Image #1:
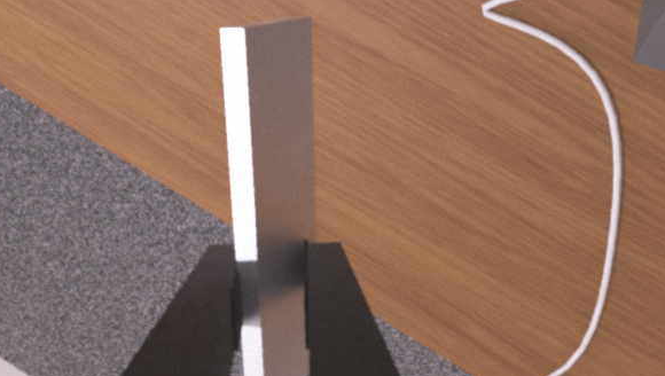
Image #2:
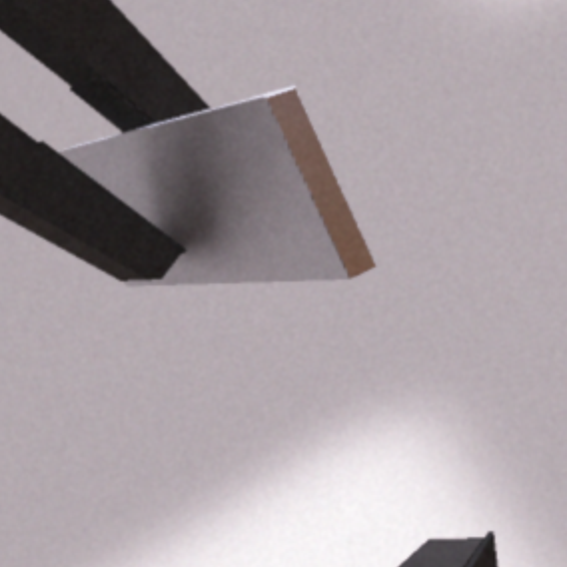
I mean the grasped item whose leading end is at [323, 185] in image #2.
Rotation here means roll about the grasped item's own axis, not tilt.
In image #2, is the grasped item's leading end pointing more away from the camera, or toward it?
toward
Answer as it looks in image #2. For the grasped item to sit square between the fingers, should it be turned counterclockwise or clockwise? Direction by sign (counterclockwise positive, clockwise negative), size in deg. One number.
27
